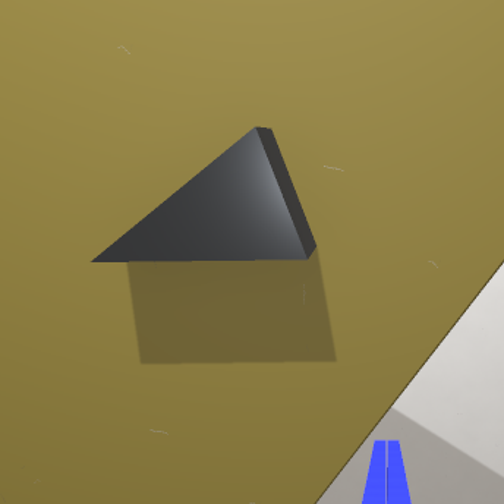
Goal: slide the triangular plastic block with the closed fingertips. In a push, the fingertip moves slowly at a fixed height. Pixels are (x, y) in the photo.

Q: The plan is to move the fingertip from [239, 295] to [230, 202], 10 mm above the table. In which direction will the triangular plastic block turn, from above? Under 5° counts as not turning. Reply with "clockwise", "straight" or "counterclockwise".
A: straight

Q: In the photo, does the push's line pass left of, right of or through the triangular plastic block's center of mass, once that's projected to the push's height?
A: Through it

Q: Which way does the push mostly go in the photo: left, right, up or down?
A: up
